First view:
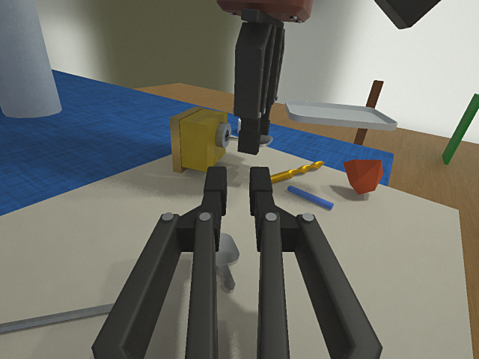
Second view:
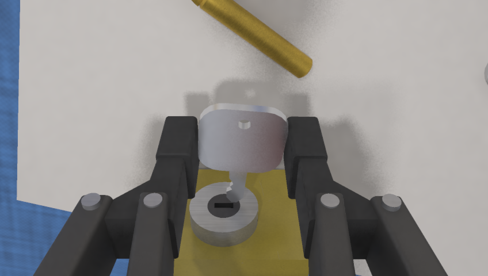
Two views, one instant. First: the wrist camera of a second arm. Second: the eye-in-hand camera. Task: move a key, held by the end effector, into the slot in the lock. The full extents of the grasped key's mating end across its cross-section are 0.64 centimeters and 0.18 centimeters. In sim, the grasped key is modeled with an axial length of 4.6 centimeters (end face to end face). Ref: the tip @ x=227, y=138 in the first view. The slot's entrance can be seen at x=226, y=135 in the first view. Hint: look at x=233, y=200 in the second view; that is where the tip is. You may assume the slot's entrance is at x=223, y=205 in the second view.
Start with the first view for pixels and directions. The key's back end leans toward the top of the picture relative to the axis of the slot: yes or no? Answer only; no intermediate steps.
yes
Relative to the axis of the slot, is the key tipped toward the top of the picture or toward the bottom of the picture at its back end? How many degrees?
5.5° up
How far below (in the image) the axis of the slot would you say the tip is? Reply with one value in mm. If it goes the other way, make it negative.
+2.4
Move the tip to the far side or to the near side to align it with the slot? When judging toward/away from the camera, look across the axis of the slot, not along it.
far side
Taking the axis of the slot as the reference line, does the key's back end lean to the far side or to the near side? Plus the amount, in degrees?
7.8° to the near side
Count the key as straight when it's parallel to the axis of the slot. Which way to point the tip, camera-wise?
Toward the camera.
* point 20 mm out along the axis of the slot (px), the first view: x=245, y=139
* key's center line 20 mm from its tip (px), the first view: x=245, y=139
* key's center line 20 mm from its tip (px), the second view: x=238, y=165
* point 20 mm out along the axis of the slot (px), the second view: x=222, y=165
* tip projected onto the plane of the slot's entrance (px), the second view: x=233, y=203
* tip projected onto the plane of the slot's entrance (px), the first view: x=225, y=137
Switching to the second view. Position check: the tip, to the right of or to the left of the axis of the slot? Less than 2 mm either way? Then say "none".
right
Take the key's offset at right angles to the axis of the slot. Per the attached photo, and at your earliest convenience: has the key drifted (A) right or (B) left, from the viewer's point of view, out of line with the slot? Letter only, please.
A
